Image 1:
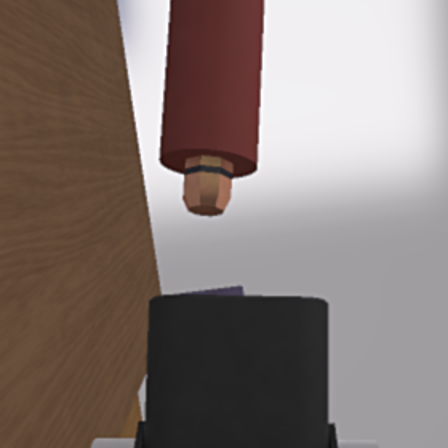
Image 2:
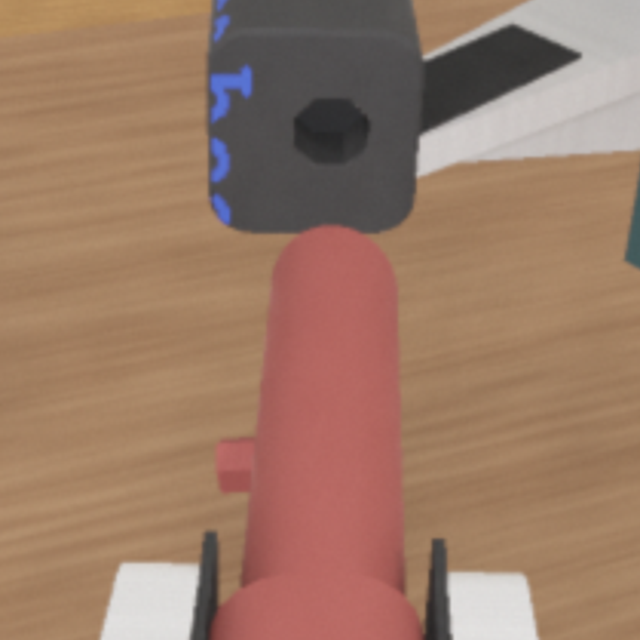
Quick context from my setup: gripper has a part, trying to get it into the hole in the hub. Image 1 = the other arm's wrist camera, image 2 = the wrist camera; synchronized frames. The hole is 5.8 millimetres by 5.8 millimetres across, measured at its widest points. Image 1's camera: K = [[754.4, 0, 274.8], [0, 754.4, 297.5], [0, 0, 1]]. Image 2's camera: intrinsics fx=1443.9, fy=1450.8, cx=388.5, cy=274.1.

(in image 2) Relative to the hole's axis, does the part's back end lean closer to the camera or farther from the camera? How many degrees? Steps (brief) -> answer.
Tip at (335, 250)
30 mm back along its center line: (325, 536)
If it were straight, that would be at (354, 547)
The difference has a component of 12.6 px closer to the camera
At about 12.57 px/mm, that's 12.6 / 12.57 = 1.0 mm
Its back end leans asin(1.0 / 30) = 2° that way, so its tip points farther from the camera
Answer: Closer, 2 deg
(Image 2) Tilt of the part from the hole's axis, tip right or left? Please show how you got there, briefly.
Tip at (335, 250)
30 mm back along its center line: (325, 536)
If it were straight, that would be at (354, 547)
The difference has a component of 27.9 px left
At about 17.61 px/mm, that's 27.9 / 17.61 = 1.6 mm
Its back end leans asin(1.6 / 30) = 3° that way, so its tip points right
Answer: Right
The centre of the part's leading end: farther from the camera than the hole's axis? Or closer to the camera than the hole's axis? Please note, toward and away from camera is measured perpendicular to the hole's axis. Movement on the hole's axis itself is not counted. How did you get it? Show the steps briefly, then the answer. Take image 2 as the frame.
Image 2: tip at (335, 250), hole at (331, 133)
Image 1: tip at (205, 210), hole at (243, 303)
Let g be the gap along the axis, d the offset away from image 2's camera, and s the offset to the right in image 2
s ≈ -0.2 mm
In image 2 it looks 8.6 mm out along the axis: 0.49 g + 0.87 d = 8.6
In image 1 it looks 9.9 mm out along the axis: 0.99 g + 0.01 d + 0.13 s = 9.9
Solving: g = 10.0 mm, d = 4.3 mm
Answer: Farther
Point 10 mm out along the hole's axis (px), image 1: (245, 212)
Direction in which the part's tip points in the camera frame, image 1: [-0.04, 0.98, -0.19]
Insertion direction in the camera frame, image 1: [-0.01, 0.99, -0.14]
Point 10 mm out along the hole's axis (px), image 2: (335, 202)
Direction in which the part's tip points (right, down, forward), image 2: [-0.01, -0.55, 0.83]
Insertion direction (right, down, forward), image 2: [-0.06, -0.58, 0.82]
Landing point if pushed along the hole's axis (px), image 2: (331, 179)
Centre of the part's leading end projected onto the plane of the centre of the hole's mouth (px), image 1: (203, 303)
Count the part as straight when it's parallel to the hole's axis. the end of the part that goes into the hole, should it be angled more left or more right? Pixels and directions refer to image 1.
right
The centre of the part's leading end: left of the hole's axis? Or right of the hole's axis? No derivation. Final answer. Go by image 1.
Left
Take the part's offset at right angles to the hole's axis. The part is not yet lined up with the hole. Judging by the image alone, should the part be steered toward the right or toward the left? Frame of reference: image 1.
Toward the right
